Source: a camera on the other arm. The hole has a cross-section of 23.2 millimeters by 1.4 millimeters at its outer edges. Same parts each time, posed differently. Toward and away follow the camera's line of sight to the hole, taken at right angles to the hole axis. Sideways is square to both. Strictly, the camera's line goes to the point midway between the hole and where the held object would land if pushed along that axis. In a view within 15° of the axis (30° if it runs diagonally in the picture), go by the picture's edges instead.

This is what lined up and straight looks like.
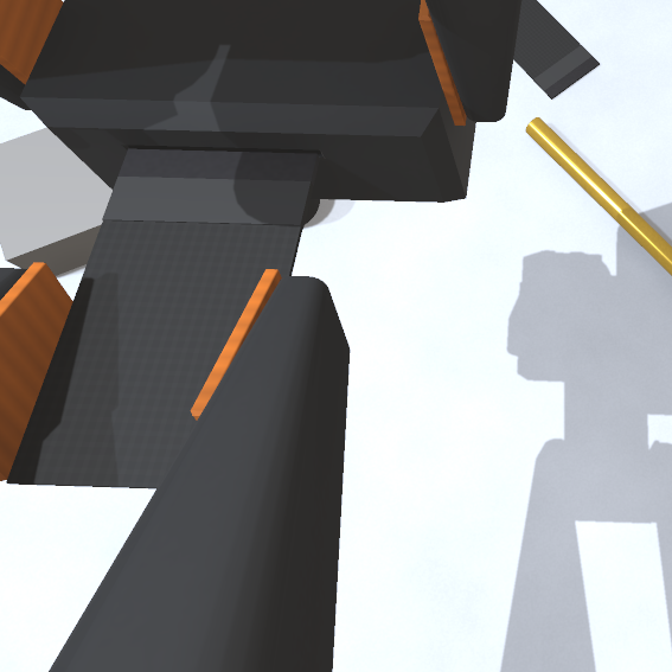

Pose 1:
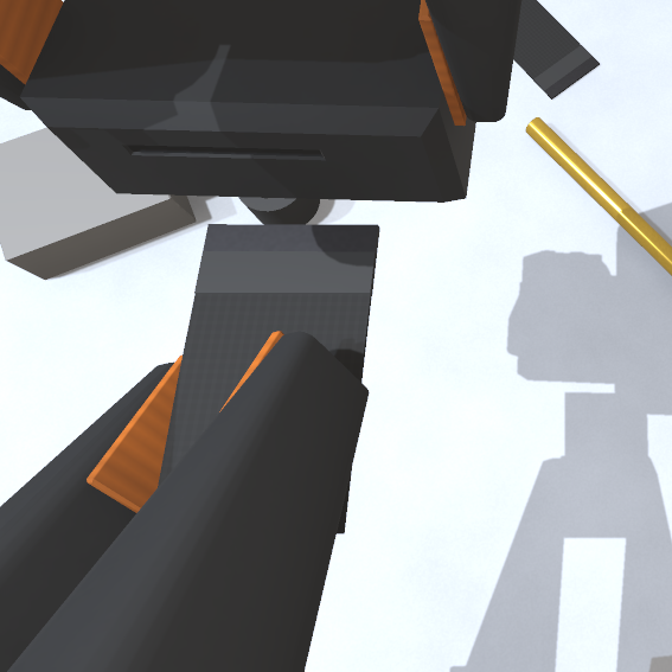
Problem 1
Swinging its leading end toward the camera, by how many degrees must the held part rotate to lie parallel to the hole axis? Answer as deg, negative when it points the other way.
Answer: -3
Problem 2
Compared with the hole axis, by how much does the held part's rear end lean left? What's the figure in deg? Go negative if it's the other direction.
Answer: -4
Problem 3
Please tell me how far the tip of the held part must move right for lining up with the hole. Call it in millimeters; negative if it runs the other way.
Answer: -9.8
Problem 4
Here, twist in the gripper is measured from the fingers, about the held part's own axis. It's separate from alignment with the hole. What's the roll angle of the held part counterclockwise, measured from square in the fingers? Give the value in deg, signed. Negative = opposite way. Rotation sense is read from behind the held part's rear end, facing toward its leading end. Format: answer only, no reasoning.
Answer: -29

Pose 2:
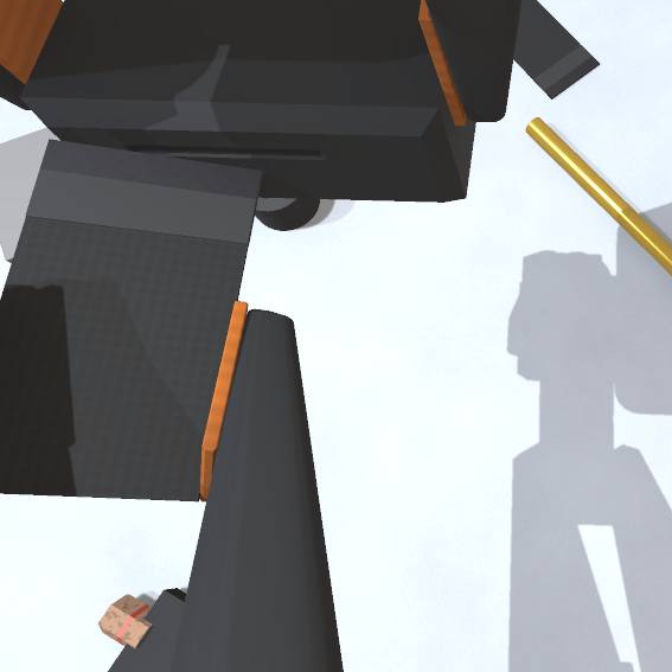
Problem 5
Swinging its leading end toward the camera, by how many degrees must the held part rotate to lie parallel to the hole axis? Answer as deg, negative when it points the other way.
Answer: -3
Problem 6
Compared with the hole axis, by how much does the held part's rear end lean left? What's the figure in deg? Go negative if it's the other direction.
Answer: -4
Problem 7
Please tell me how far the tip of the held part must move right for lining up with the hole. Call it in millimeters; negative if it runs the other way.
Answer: 6.2
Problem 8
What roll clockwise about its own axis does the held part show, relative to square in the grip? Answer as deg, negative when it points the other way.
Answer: -9

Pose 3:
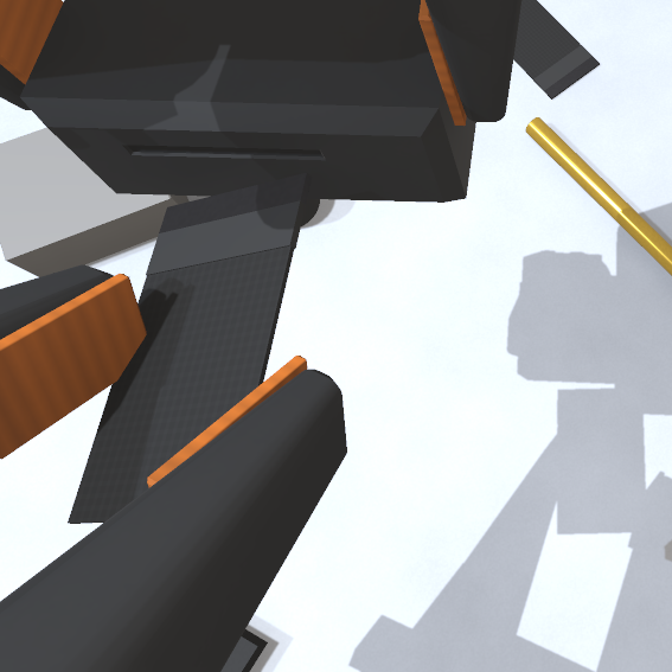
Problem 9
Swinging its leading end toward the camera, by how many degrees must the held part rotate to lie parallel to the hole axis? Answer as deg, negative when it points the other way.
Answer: 0
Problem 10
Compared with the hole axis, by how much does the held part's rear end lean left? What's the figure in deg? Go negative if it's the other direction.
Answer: 0
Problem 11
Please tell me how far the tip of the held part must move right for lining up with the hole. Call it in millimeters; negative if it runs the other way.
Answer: -2.5
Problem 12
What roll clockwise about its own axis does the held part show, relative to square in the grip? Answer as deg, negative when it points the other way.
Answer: -19

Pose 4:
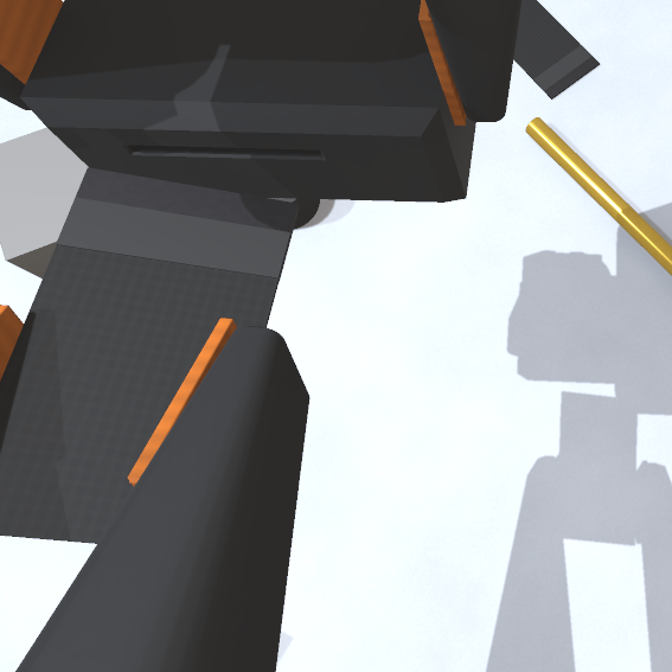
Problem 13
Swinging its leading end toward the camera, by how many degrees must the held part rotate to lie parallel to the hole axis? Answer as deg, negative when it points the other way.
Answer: -2
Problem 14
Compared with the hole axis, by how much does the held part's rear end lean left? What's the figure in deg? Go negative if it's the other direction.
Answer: 1
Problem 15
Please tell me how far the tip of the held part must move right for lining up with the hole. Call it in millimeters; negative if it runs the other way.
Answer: 1.7
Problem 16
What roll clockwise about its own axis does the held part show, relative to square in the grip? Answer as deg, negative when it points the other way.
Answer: 13

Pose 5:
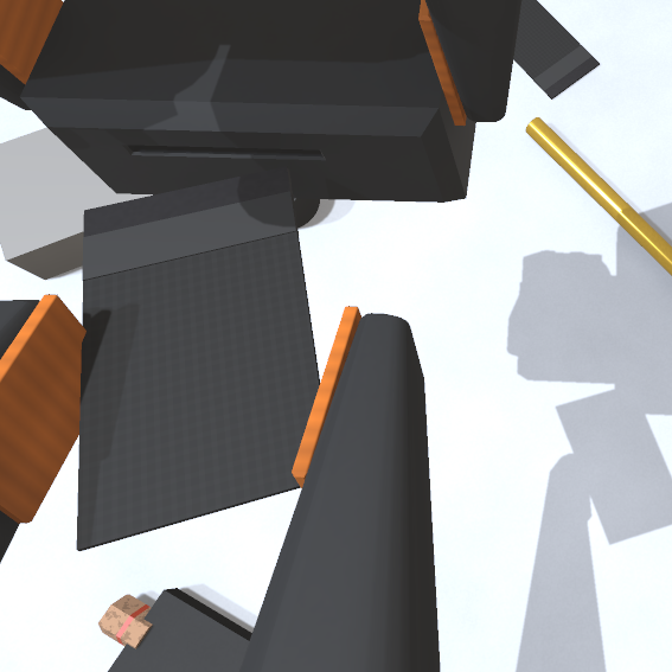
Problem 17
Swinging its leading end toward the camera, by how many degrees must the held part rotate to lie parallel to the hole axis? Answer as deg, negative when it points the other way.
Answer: 15
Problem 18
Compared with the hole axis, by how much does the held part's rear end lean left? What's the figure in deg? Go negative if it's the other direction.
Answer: -14
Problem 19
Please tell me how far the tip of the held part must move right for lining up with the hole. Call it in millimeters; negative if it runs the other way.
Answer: 2.3
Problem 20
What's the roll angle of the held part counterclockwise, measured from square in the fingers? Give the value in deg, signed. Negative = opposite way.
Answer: 1
